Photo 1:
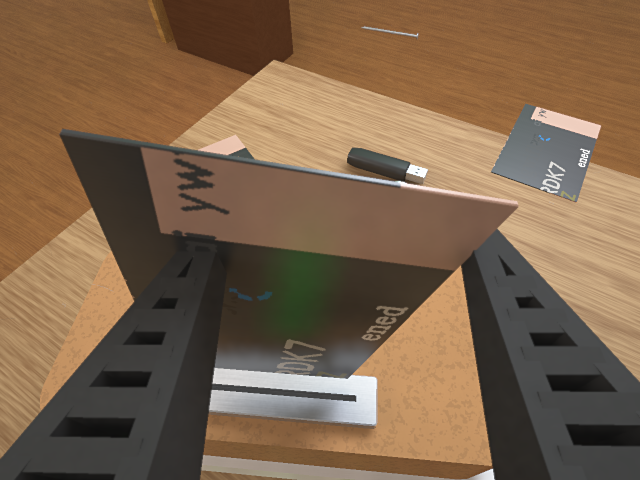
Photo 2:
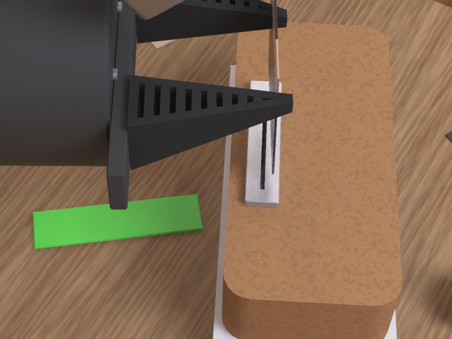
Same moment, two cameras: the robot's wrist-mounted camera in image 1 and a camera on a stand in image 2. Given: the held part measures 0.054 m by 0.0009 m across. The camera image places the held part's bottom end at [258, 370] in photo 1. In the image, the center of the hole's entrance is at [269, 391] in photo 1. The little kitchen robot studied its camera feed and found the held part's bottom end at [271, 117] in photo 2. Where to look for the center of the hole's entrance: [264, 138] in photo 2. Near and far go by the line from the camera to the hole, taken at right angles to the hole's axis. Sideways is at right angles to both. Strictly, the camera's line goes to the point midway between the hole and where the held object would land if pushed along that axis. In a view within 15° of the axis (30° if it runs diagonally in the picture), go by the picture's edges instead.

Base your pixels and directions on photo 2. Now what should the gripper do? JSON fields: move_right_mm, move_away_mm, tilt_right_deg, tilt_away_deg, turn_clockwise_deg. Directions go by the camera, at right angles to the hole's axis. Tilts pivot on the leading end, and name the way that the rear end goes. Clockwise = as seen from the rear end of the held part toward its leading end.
{"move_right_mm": -2.2, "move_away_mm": -2.0, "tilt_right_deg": 1, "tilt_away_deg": 13, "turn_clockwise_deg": 4}
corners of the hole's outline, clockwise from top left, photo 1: [186, 381], [355, 395], [355, 401], [184, 387]
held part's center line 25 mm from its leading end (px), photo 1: [265, 342]
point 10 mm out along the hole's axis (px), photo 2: [265, 124]
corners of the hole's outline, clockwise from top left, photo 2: [263, 91], [268, 92], [264, 188], [260, 188]
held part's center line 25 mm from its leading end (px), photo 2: [272, 90]
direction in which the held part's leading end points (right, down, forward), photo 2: [0.02, 0.39, 0.92]
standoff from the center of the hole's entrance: 12.9 mm
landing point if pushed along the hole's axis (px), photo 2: [269, 135]
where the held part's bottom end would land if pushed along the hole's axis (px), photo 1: [264, 383]
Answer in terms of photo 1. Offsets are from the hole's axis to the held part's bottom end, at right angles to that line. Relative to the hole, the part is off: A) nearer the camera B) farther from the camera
B
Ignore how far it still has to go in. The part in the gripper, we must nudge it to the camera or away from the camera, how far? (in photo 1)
To the camera, 3.0 mm.
